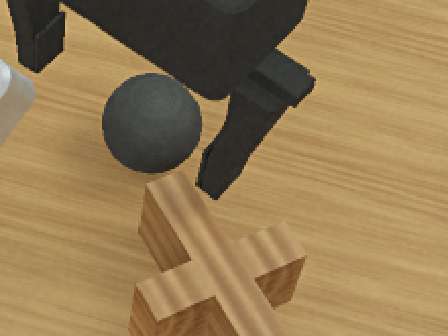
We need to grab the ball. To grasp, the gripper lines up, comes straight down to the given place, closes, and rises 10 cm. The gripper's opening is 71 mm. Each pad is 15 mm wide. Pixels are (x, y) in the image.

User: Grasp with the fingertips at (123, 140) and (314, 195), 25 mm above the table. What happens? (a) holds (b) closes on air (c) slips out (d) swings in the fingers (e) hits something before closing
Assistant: e
